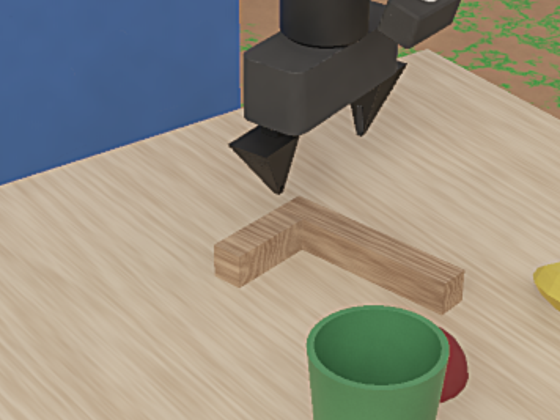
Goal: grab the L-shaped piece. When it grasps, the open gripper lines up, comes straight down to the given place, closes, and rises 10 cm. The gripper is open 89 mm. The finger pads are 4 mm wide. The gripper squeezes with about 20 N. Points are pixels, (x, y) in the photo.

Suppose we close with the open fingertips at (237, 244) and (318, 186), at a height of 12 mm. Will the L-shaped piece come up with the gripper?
No
